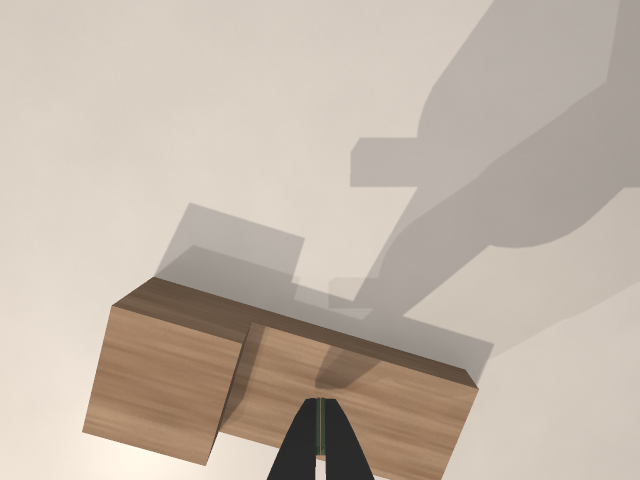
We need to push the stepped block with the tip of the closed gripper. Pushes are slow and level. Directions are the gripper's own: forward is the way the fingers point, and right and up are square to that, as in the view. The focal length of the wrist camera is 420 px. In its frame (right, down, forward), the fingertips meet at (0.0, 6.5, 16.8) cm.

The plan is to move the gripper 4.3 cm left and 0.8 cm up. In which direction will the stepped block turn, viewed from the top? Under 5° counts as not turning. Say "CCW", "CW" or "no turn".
no turn

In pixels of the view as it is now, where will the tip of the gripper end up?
(212, 382)

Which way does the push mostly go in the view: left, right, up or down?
left

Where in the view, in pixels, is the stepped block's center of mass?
(262, 382)

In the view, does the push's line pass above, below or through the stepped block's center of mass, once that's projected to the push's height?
Through it

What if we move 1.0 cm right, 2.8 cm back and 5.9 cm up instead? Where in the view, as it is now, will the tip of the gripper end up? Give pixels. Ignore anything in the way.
(352, 279)

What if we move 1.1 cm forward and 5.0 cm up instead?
(320, 274)
